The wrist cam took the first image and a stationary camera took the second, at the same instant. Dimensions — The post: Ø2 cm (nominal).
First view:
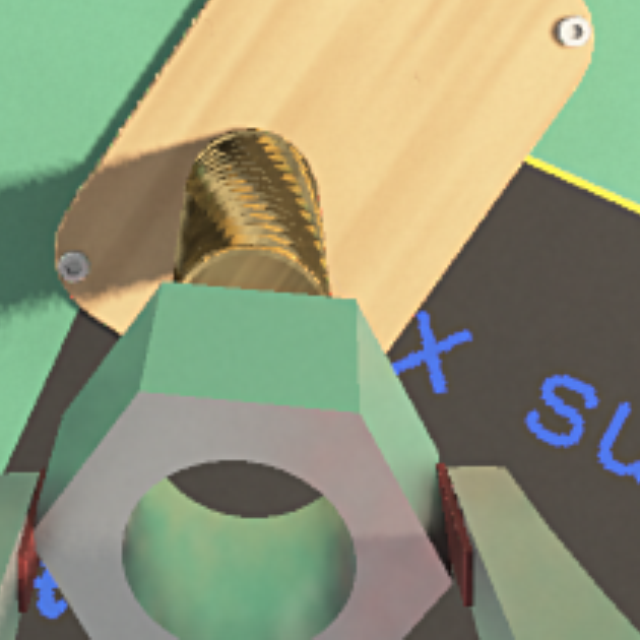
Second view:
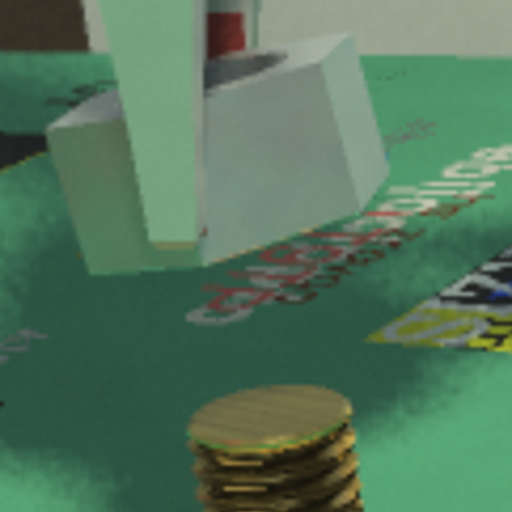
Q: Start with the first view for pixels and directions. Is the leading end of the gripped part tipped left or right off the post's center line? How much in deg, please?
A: 3° right

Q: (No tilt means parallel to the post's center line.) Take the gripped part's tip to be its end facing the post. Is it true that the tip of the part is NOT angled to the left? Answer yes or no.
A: yes

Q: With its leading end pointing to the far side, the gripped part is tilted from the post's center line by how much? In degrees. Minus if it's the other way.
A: -9

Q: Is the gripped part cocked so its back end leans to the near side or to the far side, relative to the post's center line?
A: far side

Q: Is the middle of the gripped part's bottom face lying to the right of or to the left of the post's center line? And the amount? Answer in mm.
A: 0.1 mm left

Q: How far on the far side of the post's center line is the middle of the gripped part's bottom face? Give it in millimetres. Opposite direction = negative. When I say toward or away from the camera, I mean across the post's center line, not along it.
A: 0.0

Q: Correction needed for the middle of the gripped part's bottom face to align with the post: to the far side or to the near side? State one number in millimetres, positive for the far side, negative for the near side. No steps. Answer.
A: 0.0
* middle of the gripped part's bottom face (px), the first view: (248, 431)
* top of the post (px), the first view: (250, 330)
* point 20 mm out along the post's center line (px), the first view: (249, 418)
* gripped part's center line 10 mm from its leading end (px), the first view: (242, 503)
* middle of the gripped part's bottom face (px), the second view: (243, 225)
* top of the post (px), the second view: (268, 411)
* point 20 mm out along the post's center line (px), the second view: (245, 247)
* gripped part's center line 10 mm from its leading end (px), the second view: (218, 140)
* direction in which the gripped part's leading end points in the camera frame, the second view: [0.26, 0.92, 0.30]
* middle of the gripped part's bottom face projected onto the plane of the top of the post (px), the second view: (268, 411)
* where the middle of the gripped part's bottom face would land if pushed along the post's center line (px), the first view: (249, 329)
